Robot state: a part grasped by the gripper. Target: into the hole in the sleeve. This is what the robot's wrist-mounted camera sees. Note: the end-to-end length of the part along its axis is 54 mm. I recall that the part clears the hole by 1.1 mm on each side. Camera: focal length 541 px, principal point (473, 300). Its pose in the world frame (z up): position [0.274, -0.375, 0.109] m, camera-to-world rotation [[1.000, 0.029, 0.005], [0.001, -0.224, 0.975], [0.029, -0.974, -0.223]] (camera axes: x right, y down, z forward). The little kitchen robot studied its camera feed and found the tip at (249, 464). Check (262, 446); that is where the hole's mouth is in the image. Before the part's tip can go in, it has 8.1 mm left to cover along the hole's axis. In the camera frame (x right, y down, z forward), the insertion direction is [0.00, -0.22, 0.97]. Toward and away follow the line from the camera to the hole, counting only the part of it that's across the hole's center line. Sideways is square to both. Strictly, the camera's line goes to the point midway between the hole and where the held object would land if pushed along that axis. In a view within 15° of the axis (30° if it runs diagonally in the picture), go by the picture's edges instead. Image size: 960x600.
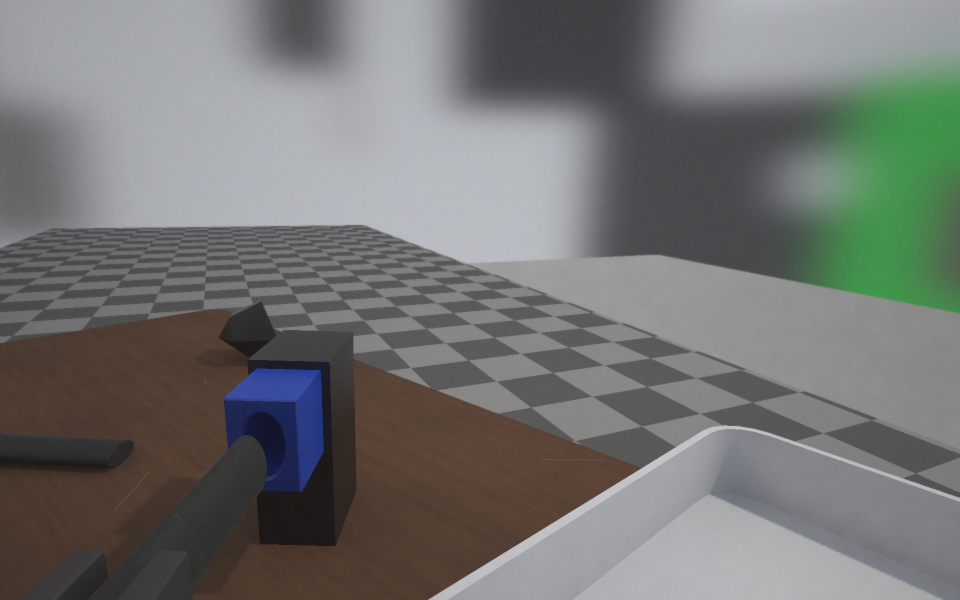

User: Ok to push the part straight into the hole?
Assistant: Yes. It's lined up and straight, so slide it straight in.
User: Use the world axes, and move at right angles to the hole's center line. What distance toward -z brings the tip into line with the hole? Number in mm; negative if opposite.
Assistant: -0.2
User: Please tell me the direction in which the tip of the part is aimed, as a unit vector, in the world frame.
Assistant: [0.01, 1.00, -0.01]
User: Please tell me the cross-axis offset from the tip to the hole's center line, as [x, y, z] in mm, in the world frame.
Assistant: [-0.1, 0.0, 0.2]
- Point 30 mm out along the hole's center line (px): (202, 523)
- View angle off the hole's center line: 34.4°
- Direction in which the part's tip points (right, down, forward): [0.01, -0.22, 0.98]
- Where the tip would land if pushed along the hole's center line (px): (263, 447)
